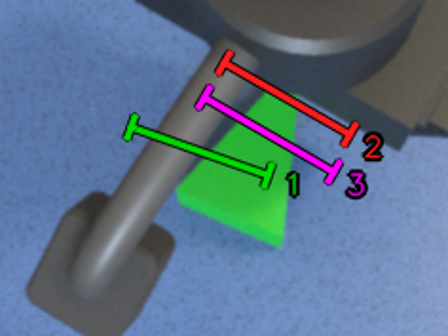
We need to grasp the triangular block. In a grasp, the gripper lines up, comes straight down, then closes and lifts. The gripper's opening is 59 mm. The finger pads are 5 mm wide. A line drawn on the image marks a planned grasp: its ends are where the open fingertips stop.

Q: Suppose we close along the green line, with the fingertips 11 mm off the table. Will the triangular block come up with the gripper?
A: No.
